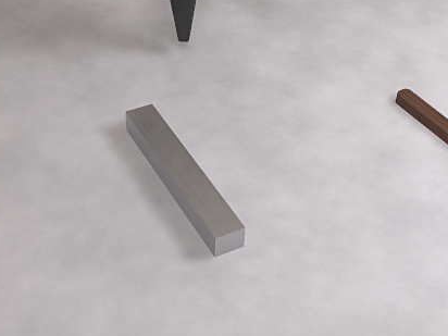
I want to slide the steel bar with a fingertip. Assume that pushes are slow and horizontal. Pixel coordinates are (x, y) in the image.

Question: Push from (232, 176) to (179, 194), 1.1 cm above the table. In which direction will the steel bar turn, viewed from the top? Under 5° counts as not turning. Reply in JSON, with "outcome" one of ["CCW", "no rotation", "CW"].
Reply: {"outcome": "CW"}
